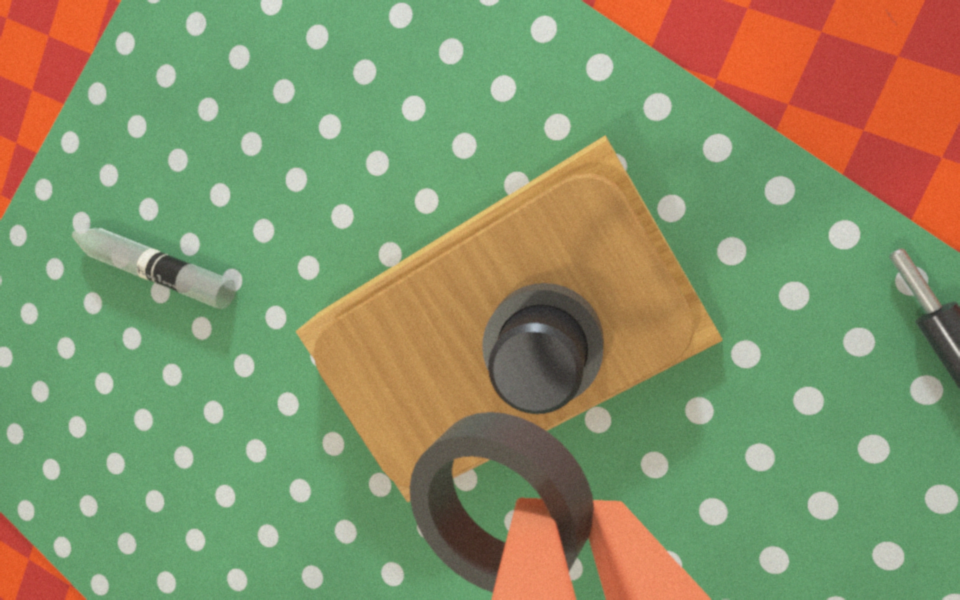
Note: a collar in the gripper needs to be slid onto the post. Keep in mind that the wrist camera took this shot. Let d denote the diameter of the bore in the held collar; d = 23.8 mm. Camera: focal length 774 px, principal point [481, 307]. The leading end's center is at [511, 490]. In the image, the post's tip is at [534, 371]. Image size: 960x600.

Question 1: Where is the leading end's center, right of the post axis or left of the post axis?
Right
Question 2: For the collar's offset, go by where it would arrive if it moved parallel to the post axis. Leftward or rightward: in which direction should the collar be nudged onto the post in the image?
Leftward
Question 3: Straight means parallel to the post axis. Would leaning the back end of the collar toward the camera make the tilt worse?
No
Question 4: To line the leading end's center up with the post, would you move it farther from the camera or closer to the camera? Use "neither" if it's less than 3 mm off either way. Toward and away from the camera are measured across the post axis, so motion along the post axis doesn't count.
Closer
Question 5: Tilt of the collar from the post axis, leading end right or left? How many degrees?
14 degrees right
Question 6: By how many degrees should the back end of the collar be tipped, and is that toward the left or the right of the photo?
14°, toward the right.
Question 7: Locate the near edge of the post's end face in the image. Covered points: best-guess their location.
[546, 333]
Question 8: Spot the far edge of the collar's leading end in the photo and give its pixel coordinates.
[495, 554]
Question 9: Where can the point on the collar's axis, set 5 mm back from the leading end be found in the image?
[498, 506]
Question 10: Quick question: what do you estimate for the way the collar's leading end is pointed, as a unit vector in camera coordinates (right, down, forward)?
[0.45, -0.35, 0.82]
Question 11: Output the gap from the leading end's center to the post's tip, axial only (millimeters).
47.9
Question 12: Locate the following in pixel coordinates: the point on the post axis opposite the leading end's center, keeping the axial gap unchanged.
[506, 456]
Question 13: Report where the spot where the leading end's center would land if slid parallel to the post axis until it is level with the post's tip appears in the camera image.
[537, 397]
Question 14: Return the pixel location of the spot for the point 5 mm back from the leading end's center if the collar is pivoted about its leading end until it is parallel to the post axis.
[507, 503]
